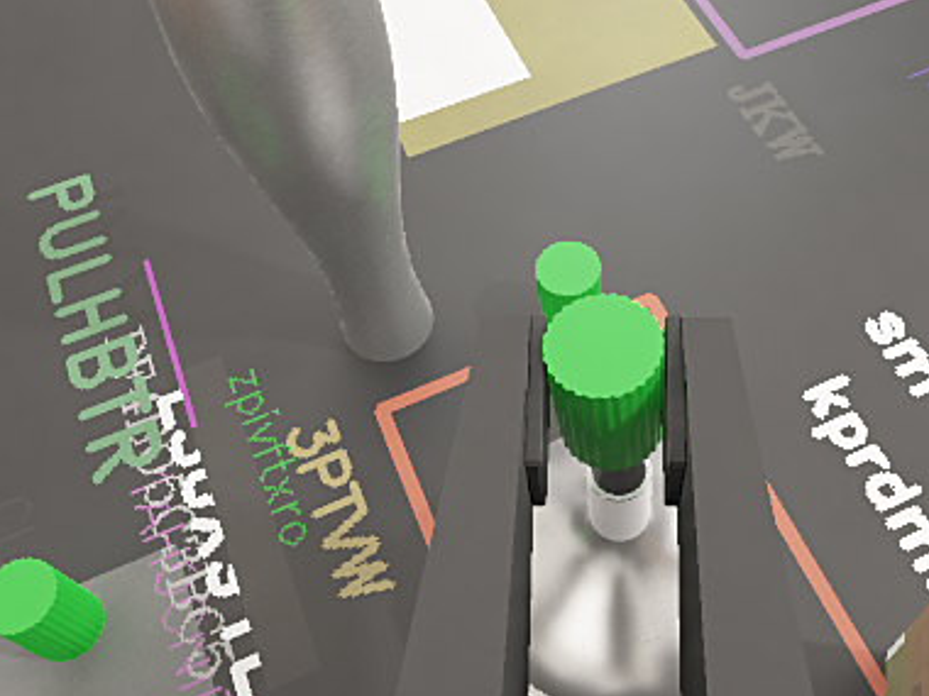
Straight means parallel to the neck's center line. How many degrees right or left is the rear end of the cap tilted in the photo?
3° left.
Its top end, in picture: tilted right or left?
left
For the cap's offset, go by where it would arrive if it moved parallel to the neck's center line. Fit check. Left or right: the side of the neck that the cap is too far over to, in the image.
Left
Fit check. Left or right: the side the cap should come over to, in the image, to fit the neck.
Right
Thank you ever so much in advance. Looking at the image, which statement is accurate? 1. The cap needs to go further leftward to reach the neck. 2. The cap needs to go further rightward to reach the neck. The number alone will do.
2
